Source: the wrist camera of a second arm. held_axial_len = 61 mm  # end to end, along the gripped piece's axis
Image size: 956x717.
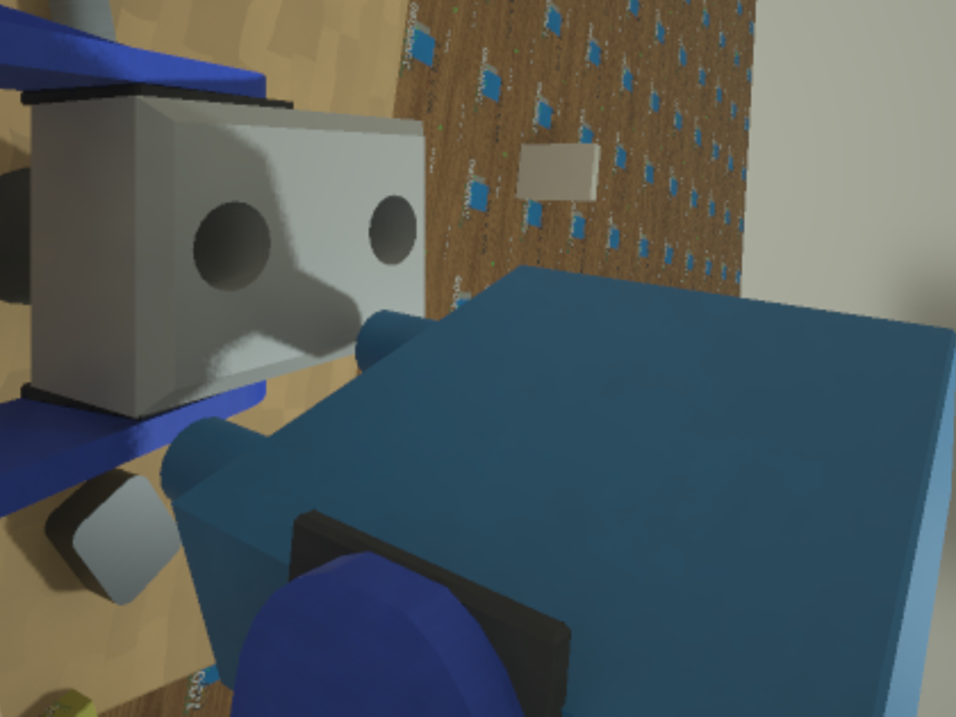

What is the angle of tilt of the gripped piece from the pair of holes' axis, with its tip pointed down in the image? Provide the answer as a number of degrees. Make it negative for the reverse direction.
-3
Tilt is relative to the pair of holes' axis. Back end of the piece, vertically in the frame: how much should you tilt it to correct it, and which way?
3°, up
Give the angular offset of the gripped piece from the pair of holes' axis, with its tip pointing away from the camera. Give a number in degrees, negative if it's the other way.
1
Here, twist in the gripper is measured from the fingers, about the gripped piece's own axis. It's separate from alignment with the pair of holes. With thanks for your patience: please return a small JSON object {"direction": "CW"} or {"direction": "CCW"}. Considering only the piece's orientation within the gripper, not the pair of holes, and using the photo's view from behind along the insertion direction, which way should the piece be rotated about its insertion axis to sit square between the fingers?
{"direction": "CW"}
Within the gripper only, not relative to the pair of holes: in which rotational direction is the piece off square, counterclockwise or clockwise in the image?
Counterclockwise
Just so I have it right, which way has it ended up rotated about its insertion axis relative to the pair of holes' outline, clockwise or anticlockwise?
Anticlockwise
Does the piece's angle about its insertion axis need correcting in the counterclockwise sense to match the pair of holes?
No.
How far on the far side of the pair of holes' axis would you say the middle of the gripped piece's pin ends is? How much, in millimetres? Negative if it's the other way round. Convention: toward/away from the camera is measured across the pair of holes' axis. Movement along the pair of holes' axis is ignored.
-1.2
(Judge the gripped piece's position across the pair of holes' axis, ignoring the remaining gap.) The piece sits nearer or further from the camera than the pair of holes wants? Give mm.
Nearer, 1.2 mm.
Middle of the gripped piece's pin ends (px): [297, 393]
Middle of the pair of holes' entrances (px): [323, 237]
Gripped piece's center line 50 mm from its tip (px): [751, 544]
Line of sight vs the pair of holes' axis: 43 deg
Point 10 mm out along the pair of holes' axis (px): [387, 241]
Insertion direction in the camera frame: [-0.85, 0.00, 0.52]
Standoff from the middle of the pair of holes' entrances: 2.2 mm
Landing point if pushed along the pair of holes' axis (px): [283, 390]
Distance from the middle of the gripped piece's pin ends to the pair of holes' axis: 17.5 mm
